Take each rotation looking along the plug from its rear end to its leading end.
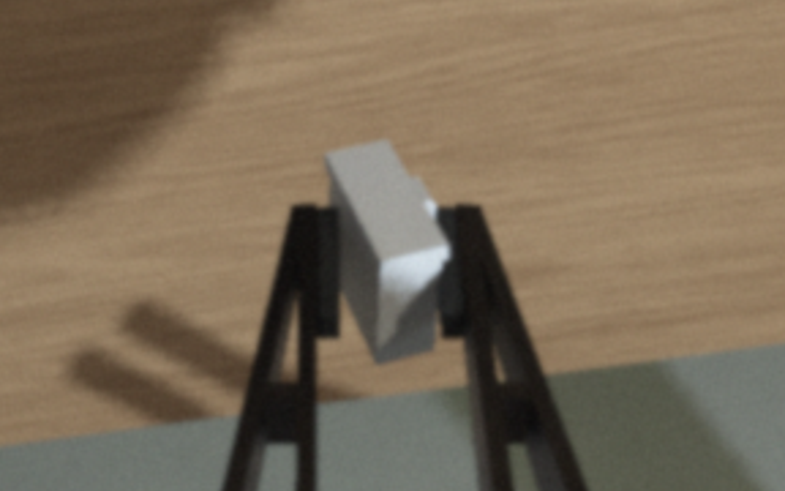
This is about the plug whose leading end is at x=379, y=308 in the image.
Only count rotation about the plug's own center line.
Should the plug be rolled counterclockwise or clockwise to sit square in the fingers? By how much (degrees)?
19° clockwise
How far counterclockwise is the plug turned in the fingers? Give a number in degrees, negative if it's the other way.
19
